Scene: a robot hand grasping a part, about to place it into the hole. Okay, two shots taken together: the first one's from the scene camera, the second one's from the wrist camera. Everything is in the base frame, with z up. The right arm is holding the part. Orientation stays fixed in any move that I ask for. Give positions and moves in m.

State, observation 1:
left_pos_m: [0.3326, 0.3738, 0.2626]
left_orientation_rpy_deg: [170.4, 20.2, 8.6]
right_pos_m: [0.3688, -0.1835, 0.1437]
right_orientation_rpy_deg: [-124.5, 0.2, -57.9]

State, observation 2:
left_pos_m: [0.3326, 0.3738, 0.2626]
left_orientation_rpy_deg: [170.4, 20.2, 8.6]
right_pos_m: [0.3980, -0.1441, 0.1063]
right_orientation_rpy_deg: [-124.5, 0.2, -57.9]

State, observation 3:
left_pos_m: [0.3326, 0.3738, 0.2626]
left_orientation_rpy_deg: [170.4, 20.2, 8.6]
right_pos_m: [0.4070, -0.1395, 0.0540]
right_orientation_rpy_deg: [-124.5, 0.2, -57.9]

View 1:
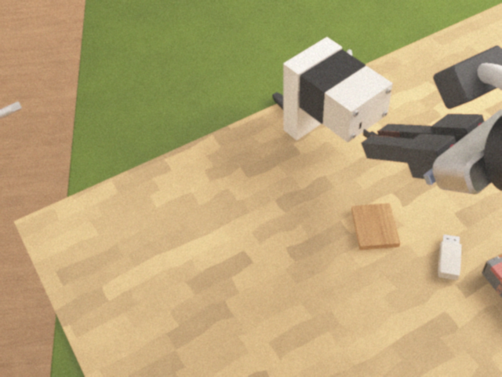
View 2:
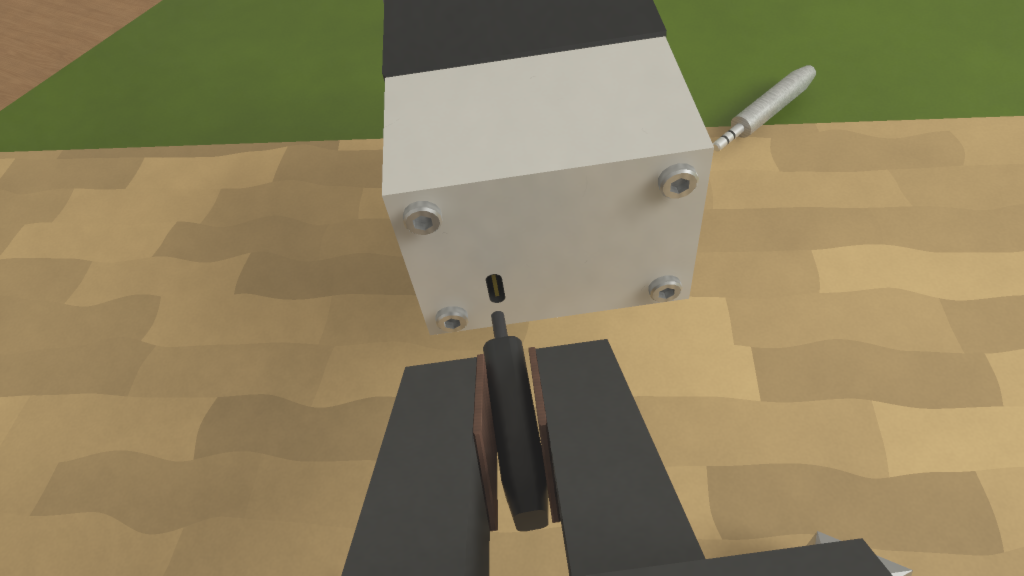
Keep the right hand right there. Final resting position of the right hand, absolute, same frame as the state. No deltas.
[0.4070, -0.1395, 0.0540]
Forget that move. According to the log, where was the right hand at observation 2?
[0.3980, -0.1441, 0.1063]
